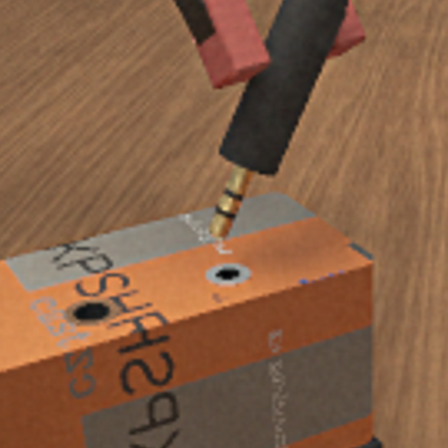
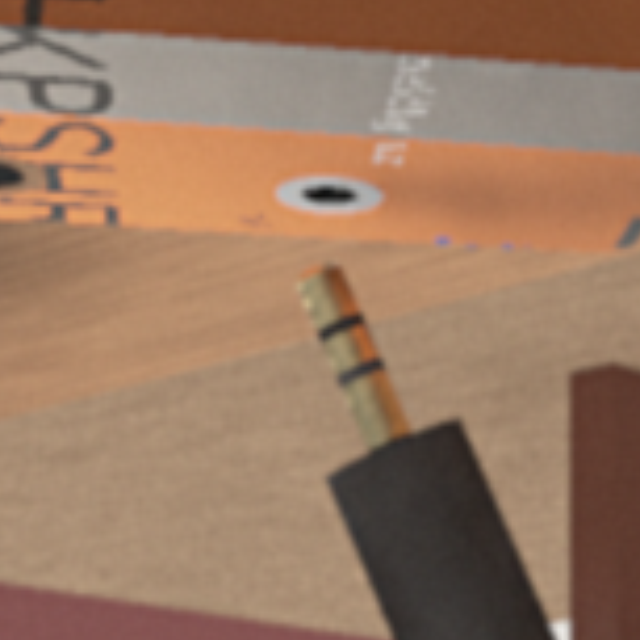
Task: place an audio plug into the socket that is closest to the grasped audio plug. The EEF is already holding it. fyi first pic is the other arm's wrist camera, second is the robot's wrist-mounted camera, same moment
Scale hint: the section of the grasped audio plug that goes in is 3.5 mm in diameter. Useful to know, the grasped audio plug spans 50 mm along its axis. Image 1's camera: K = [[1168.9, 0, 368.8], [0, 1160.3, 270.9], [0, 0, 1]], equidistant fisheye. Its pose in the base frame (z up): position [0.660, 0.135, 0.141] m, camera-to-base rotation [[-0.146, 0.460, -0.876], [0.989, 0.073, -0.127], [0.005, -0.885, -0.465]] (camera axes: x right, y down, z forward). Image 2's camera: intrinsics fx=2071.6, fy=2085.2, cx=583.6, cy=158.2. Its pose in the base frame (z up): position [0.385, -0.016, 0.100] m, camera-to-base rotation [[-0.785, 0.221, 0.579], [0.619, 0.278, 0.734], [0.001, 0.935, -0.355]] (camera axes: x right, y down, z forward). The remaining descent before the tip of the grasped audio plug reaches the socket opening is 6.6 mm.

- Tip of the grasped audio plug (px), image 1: [216, 236]
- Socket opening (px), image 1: [228, 274]
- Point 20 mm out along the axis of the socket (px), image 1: [222, 166]
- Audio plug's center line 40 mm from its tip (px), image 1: [308, 20]
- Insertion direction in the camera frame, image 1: [-0.01, 0.89, 0.47]
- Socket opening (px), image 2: [329, 194]
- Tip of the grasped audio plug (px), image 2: [316, 269]
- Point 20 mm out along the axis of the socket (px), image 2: [317, 461]
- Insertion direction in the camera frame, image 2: [0.00, -0.93, 0.36]
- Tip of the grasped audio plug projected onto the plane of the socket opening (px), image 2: [320, 183]
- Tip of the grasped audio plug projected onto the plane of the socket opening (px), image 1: [218, 270]
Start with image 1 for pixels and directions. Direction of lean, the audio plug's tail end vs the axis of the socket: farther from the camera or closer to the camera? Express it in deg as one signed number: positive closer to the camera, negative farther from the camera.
-7.7
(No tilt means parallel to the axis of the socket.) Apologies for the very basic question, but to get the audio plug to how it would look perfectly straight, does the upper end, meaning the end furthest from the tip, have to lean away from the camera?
No
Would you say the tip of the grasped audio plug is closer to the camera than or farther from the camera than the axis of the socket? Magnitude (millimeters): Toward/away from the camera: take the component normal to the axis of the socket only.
Farther, 1.7 mm
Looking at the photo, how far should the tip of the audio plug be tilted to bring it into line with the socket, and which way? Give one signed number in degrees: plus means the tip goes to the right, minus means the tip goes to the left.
24.8°
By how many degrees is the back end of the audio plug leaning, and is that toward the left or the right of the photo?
24.8°, toward the right.
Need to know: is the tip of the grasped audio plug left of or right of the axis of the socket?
Left
